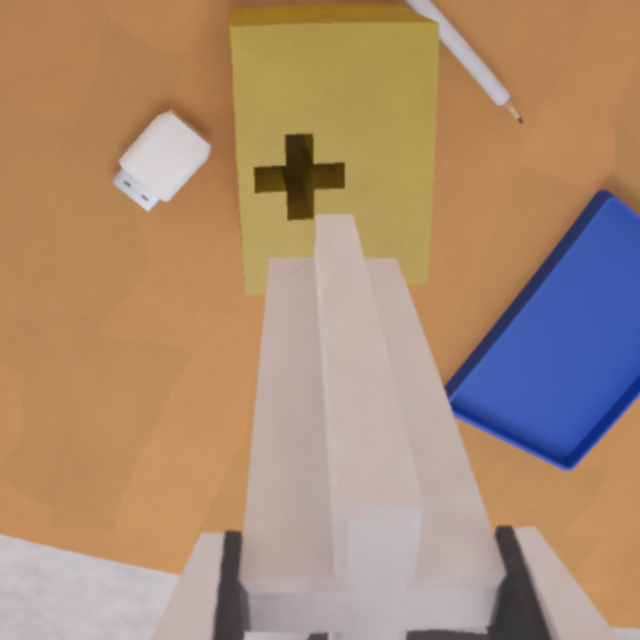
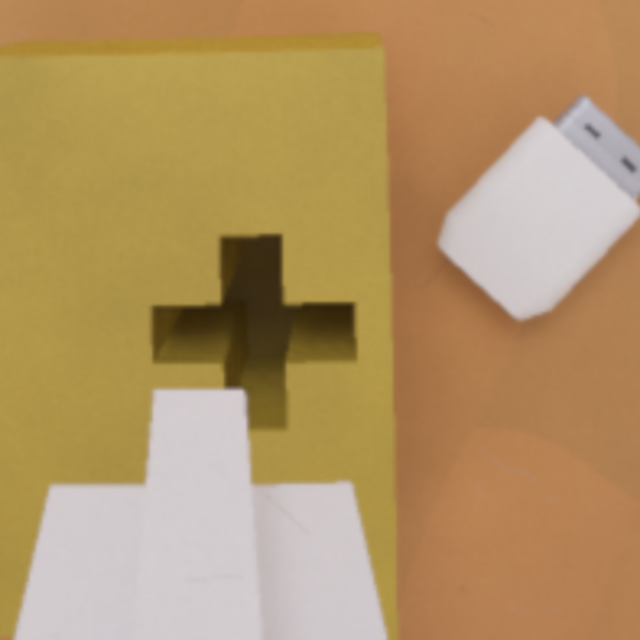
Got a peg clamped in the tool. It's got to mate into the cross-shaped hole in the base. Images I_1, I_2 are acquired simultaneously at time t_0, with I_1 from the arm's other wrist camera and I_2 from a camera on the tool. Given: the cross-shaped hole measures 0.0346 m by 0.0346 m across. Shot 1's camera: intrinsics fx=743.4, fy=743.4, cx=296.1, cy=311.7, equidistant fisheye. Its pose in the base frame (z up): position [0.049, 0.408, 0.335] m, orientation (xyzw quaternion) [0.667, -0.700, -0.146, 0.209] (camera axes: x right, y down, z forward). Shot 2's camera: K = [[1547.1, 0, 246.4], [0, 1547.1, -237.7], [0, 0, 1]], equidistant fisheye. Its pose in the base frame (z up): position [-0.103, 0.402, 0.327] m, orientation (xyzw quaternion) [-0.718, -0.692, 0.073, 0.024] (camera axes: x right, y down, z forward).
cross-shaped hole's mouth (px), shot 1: [300, 177]
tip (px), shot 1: [332, 273]
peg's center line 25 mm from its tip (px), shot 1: [337, 310]
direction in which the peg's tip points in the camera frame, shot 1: [0.00, -0.40, 0.92]
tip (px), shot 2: [201, 519]
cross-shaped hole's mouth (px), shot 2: [253, 334]
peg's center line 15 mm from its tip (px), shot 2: [201, 578]
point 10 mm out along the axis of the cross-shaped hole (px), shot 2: [249, 347]
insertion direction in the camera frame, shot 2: [0.07, 0.14, 0.99]
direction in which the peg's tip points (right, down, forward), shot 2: [-0.03, 0.04, 1.00]
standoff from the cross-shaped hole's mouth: 87 mm
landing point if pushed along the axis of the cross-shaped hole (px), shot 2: [253, 345]
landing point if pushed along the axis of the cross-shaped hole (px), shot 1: [299, 172]
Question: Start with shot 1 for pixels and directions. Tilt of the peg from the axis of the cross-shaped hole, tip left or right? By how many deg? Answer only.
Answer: 4° right
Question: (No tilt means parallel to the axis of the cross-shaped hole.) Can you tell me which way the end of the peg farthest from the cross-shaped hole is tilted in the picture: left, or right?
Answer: Left
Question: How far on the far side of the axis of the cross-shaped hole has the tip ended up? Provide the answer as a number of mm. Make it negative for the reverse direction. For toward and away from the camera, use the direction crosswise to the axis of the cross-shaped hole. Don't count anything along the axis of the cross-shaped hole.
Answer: -2
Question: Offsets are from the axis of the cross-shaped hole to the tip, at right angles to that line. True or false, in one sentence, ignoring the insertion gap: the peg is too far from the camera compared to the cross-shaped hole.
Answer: False, it is not too far from the camera.
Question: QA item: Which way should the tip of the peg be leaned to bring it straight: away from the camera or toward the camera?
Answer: The tip should be leaned 7° toward the camera.
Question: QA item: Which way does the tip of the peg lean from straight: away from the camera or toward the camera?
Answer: The tip leans 7° away from the camera.
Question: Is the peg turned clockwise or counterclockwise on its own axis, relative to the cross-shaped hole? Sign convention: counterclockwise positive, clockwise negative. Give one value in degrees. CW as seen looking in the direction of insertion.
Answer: -2
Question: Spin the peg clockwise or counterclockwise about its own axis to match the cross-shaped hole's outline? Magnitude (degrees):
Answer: 2° counterclockwise
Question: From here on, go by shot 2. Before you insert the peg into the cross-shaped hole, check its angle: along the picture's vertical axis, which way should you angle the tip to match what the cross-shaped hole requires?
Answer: Down
